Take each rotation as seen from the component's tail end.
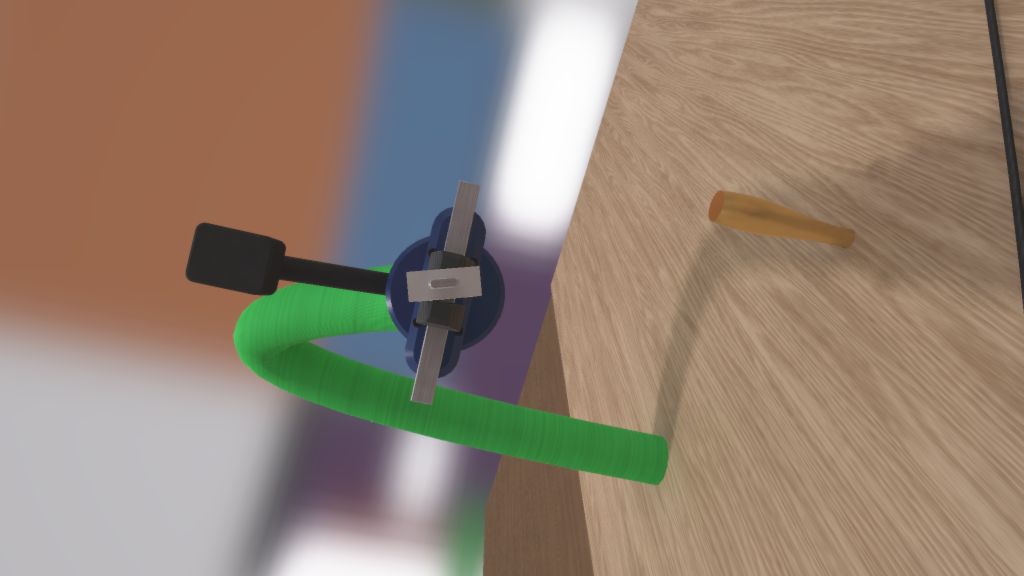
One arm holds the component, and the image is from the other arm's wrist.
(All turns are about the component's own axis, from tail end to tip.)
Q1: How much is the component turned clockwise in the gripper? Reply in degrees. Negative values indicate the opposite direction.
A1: 17
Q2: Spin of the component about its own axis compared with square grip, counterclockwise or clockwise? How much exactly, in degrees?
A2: Clockwise, 17°
